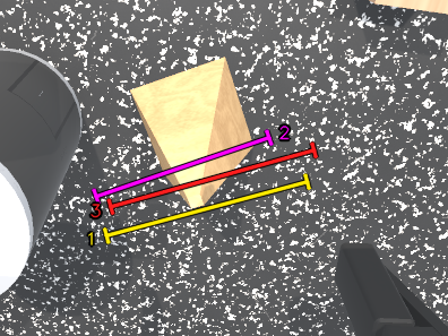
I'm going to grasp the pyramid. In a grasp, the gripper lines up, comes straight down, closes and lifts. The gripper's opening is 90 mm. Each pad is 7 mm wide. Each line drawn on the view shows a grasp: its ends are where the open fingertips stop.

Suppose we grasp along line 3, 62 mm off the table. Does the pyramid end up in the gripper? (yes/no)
yes
